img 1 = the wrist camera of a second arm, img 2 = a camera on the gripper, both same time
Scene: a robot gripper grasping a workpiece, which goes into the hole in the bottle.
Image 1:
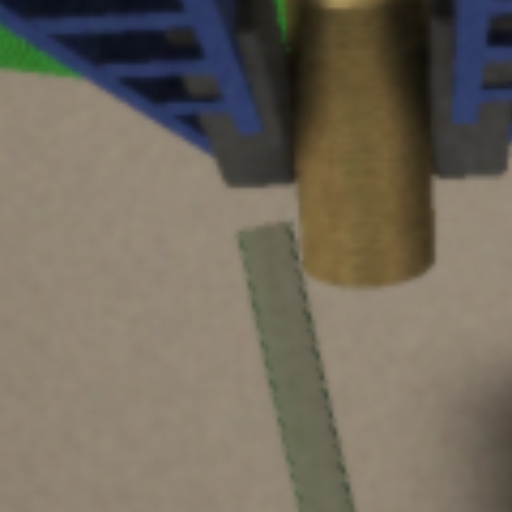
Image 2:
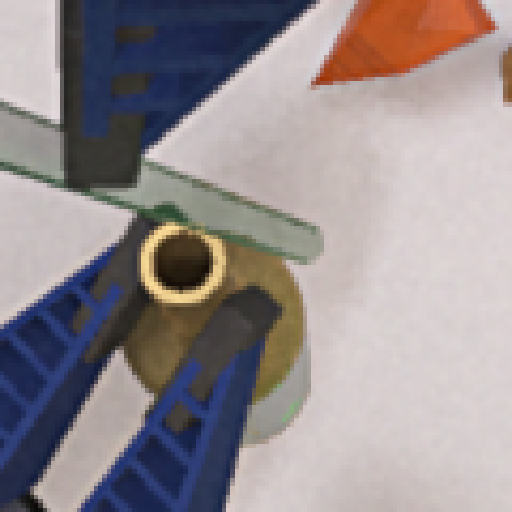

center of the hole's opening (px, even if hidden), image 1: (369, 260)
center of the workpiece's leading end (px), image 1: (263, 225)
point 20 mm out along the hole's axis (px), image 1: (379, 410)
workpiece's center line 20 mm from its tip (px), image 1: (296, 377)
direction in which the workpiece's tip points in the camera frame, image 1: [-0.20, -0.98, 0.06]
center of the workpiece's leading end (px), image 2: (305, 243)
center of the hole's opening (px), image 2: (182, 262)
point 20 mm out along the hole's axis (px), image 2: (166, 229)
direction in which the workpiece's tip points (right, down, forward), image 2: [0.50, 0.24, 0.83]
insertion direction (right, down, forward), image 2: [0.17, 0.40, 0.90]
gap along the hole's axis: 2.0 mm
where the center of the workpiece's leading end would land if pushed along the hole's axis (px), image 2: (305, 246)
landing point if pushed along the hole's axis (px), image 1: (262, 211)
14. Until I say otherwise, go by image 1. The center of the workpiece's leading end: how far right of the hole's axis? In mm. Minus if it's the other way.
-12.4
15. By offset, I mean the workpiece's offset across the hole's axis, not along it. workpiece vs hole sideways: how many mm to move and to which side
12.4 mm, right
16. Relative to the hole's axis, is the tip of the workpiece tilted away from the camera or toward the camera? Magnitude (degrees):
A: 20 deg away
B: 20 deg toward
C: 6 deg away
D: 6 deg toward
A
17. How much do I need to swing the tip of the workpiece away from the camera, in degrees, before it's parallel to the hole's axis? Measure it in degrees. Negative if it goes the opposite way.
-20
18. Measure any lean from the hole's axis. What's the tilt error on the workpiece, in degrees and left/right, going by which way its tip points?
7° left
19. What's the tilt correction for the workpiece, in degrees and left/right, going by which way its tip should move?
7° right
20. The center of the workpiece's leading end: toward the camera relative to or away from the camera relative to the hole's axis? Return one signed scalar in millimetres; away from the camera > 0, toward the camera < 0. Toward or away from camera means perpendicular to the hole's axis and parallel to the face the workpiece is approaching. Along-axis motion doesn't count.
18.2
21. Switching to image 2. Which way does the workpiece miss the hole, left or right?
right
